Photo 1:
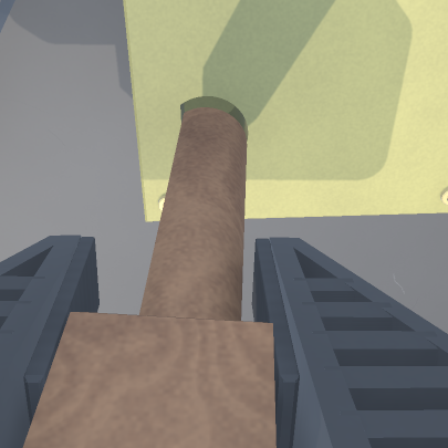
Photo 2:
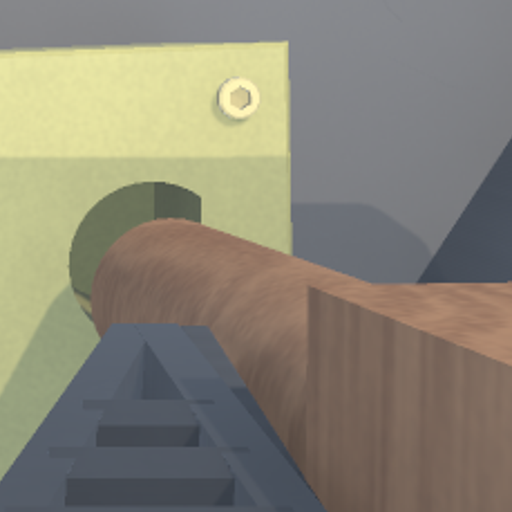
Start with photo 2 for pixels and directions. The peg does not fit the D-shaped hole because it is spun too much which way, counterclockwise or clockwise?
clockwise
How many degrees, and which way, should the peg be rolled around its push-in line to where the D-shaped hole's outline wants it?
2° counterclockwise.
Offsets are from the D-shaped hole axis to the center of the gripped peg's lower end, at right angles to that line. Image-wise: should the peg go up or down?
Up
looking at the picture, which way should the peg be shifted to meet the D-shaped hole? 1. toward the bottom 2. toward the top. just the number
2
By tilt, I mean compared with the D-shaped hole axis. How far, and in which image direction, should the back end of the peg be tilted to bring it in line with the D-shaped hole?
5° to the left
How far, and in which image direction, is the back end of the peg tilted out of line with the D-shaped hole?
5° to the right
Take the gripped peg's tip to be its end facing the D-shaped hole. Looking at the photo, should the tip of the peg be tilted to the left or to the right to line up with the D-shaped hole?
To the right.
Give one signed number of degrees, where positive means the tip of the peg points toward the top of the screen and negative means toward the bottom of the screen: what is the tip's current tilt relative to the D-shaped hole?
-2
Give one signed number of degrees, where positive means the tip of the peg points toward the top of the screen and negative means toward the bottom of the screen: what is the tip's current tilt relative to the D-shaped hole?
-2
